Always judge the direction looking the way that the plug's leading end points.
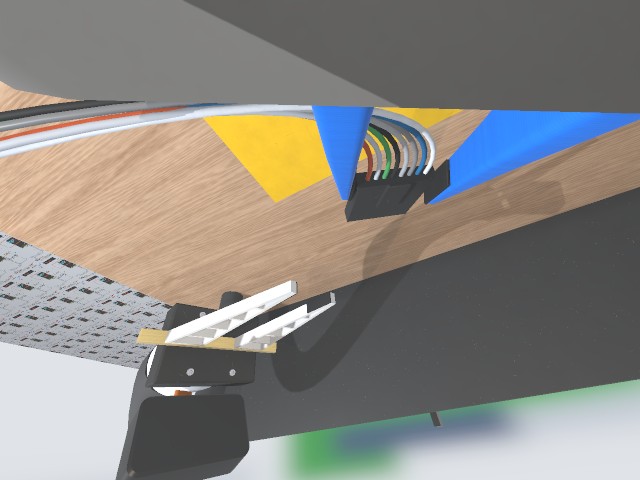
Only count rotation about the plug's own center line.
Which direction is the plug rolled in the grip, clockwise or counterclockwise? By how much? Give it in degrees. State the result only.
14° counterclockwise
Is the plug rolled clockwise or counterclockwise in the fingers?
counterclockwise
